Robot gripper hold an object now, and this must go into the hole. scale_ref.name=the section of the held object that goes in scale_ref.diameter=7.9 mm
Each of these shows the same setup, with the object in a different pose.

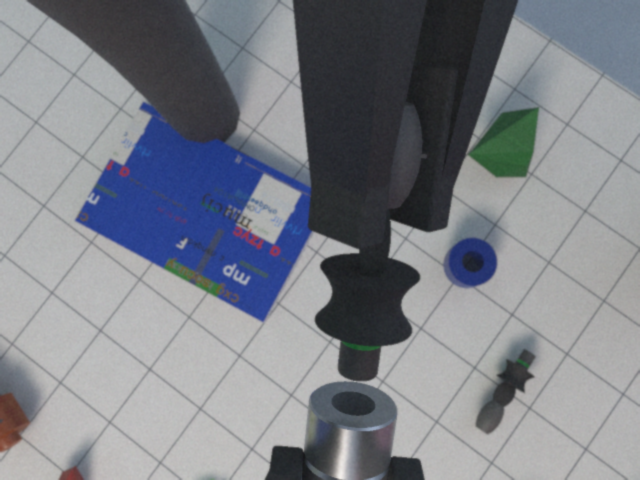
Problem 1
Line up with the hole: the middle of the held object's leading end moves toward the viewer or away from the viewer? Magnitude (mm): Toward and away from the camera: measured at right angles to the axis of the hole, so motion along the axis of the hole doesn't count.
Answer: 0.0 mm

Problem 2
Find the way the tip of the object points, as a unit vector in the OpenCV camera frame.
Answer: [-0.09, 0.95, 0.31]

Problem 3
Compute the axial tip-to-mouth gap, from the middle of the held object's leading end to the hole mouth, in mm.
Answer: 7.0

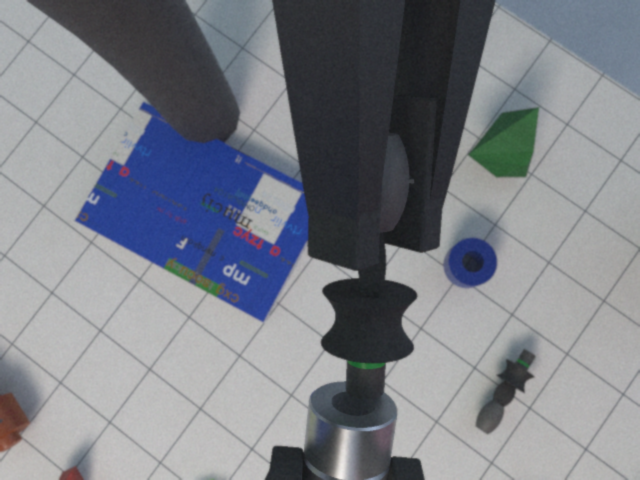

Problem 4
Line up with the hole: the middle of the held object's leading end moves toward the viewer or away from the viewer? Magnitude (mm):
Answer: 4.5 mm toward

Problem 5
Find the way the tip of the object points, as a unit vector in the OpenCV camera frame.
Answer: [-0.03, 0.97, 0.25]

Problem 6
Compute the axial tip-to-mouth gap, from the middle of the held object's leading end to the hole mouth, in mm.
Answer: 0.5

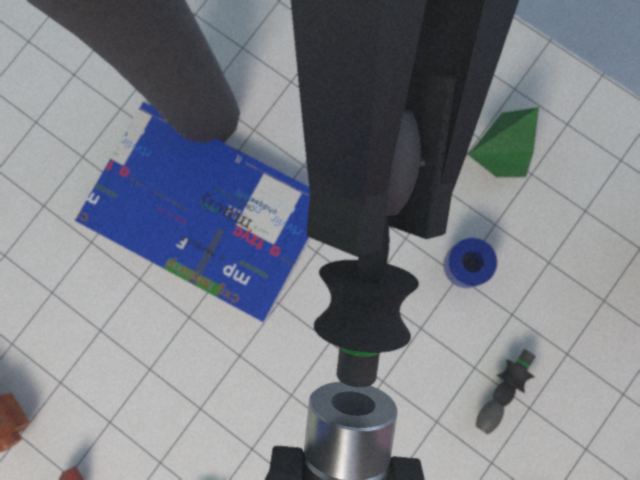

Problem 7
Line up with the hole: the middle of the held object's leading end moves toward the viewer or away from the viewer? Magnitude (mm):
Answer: 0.1 mm toward

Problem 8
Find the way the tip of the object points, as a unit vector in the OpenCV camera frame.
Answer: [-0.09, 0.95, 0.31]

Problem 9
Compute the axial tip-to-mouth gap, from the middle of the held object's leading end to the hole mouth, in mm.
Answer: 5.6

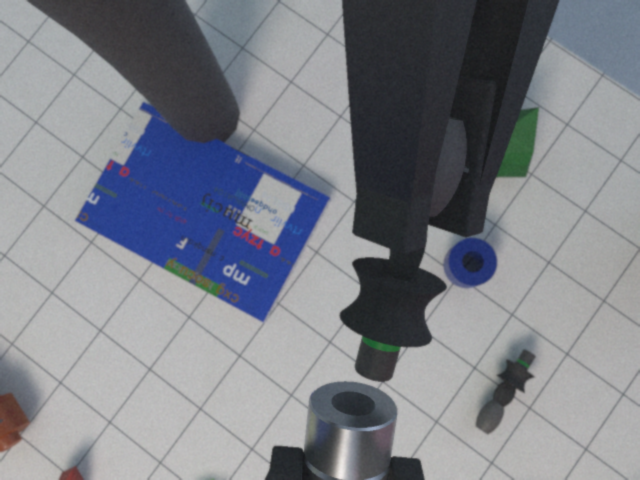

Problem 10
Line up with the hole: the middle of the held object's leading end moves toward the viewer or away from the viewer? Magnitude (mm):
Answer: 3.7 mm toward

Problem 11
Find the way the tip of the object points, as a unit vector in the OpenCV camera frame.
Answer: [-0.22, 0.94, 0.26]

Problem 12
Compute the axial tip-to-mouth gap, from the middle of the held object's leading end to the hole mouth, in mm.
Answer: 5.3

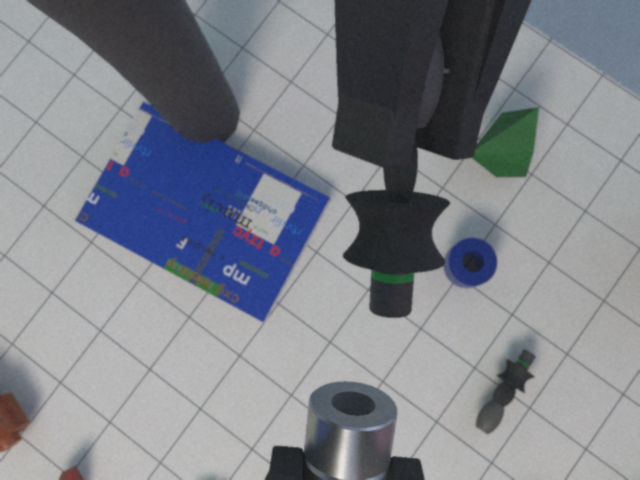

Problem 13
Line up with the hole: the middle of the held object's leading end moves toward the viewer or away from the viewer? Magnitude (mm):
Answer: 0.8 mm away

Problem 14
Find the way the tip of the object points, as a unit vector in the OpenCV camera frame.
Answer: [-0.03, 0.97, 0.25]

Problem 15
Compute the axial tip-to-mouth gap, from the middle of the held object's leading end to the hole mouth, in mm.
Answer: 20.8

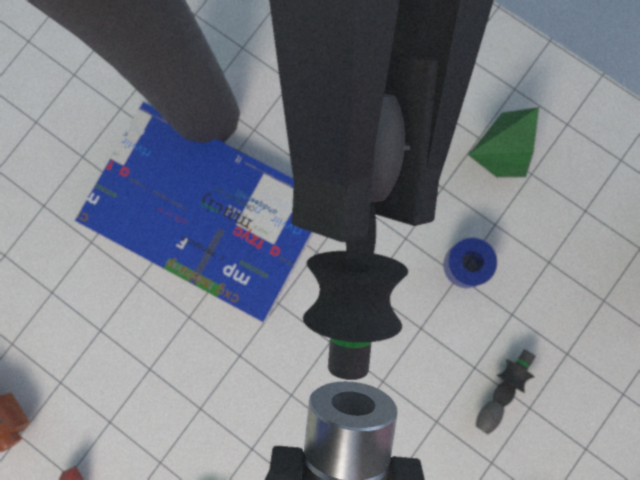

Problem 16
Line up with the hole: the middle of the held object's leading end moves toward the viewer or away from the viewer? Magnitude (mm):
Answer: 2.0 mm away

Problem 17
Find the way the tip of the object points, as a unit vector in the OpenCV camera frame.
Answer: [-0.07, 0.96, 0.29]

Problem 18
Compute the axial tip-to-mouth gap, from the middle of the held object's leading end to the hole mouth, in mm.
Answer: 8.0
